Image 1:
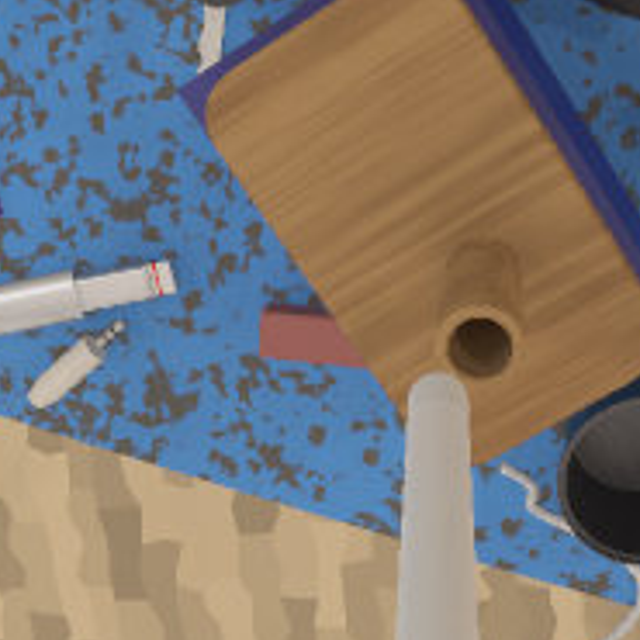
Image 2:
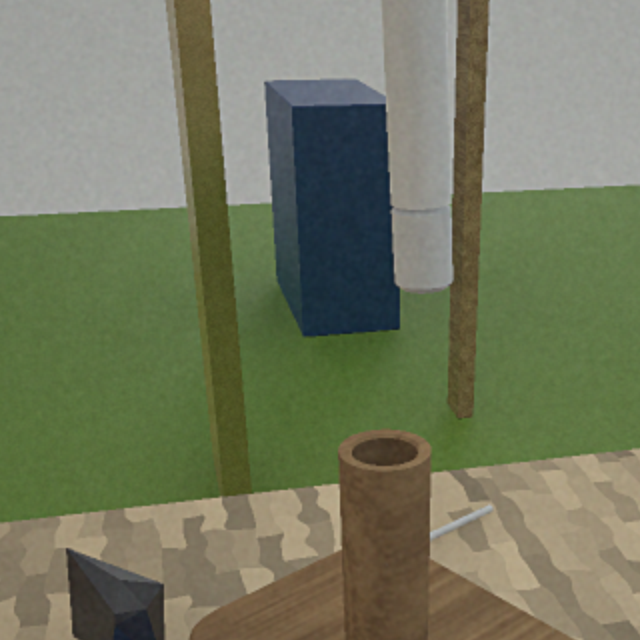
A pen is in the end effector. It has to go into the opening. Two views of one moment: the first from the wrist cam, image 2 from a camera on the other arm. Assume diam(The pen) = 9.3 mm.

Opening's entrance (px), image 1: (480, 349)
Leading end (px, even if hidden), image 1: (438, 397)
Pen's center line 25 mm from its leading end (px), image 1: (437, 467)
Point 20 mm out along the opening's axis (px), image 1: (478, 390)
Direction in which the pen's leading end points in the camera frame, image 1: [0.00, -0.40, 0.92]
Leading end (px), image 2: (424, 286)
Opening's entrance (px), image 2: (384, 449)
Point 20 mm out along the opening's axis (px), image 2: (383, 342)
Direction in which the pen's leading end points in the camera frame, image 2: [0.04, 0.88, 0.48]
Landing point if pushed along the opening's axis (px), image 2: (422, 453)
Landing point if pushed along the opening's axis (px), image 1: (445, 334)

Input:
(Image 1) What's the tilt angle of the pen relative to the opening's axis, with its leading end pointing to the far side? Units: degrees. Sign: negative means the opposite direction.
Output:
-1

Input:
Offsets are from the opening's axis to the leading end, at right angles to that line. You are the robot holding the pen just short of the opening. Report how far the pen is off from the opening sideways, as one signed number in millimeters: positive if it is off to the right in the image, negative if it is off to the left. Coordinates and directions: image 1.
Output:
-6 mm

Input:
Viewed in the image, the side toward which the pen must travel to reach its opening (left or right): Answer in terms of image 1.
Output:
Right

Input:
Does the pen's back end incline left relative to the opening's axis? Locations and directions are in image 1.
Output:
No

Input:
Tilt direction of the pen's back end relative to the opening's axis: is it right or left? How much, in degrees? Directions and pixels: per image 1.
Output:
3° right

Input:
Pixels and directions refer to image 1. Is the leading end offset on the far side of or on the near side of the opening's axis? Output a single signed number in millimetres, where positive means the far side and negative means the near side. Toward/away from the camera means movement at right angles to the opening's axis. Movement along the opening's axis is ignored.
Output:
-2

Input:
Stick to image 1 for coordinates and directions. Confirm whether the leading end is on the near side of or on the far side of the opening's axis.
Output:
Near side

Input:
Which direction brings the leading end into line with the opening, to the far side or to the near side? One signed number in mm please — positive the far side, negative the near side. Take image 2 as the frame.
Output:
1

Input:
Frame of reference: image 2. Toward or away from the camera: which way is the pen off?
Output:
Toward the camera
